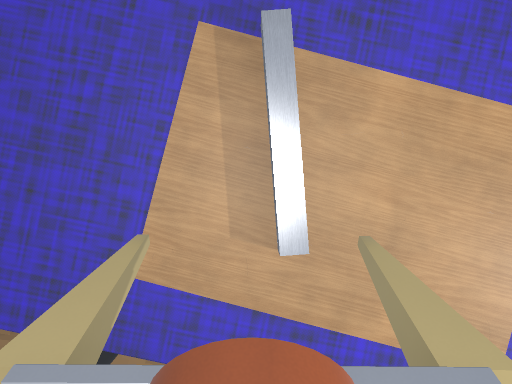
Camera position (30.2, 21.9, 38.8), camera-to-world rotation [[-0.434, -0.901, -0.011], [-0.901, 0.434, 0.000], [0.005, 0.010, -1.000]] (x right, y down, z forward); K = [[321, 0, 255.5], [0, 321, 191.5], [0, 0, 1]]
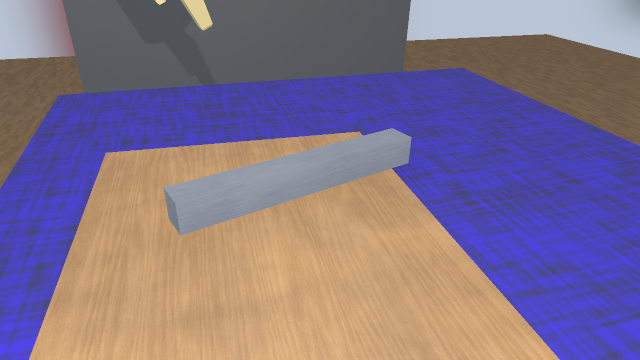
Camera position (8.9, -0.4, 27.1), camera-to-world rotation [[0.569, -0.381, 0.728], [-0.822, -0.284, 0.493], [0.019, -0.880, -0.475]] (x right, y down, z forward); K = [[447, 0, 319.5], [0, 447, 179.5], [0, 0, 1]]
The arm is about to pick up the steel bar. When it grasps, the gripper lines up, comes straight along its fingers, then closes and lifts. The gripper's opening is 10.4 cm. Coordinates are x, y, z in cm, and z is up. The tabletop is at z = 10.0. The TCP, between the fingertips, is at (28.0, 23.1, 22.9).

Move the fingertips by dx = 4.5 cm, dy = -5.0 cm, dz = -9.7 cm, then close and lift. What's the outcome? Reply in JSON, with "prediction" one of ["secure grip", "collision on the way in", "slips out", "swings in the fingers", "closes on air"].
{"prediction": "closes on air"}

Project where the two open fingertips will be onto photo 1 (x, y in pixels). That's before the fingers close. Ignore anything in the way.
(220, 142) and (350, 143)

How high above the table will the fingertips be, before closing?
3.1 cm

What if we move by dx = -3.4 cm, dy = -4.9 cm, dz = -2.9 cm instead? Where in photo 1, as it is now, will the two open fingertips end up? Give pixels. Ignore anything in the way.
(266, 246) and (442, 247)

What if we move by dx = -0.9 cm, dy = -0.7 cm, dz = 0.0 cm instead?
(170, 249) and (378, 251)

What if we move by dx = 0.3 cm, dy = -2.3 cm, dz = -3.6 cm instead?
(199, 208) and (370, 210)

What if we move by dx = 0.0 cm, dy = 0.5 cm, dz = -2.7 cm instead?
(155, 235) and (335, 237)

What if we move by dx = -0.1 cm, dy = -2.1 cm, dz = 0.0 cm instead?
(188, 221) and (397, 223)

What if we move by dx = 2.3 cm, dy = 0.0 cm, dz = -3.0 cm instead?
(148, 195) and (325, 196)

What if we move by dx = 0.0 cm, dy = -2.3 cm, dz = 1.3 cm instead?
(186, 220) and (412, 222)

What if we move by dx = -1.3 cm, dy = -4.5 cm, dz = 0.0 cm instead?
(242, 223) and (450, 225)
